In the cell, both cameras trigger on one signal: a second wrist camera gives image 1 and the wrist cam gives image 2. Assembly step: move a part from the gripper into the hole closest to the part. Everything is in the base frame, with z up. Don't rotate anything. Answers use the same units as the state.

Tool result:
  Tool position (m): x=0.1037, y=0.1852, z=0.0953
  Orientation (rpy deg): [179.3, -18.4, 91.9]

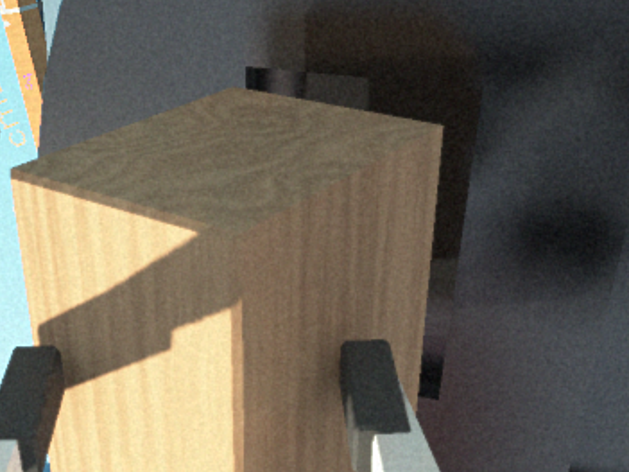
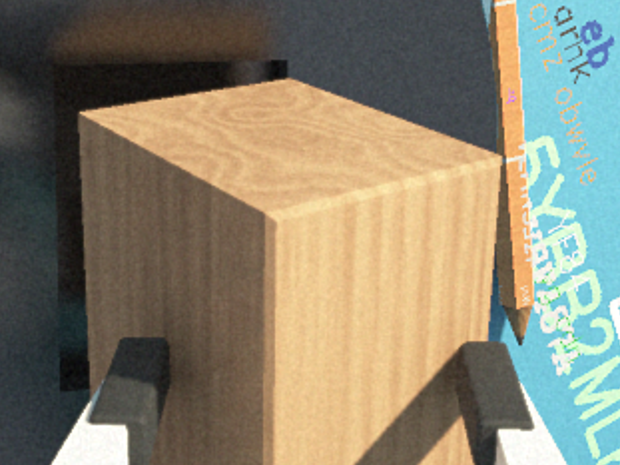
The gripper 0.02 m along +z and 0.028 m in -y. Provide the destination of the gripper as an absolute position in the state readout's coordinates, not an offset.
x=0.1037, y=0.1572, z=0.1153
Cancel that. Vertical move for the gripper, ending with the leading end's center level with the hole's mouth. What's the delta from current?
x=0.0000, y=0.0000, z=-0.0139
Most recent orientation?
[179.3, -18.4, 91.9]
